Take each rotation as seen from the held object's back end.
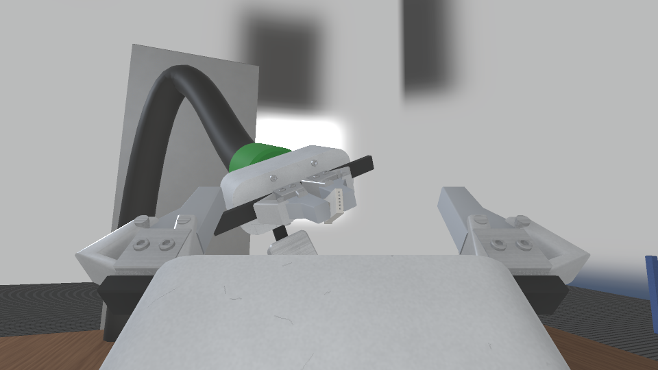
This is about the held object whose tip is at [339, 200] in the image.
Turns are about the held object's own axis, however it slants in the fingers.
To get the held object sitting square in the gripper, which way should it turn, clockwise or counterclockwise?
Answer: clockwise

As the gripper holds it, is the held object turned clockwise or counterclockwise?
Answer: counterclockwise
